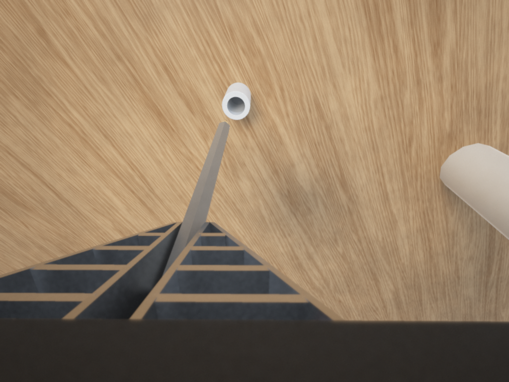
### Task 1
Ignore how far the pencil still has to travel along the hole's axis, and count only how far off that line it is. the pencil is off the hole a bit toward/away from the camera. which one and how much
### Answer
toward, 1.3 mm
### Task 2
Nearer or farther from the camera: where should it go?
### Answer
farther
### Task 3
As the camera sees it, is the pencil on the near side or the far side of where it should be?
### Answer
the near side
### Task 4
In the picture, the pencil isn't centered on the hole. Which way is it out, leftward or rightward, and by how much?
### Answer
Leftward, 4.1 mm
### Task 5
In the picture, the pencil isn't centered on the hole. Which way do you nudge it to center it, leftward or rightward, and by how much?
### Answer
Rightward, 4.1 mm
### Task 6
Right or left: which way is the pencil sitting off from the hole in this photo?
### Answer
left
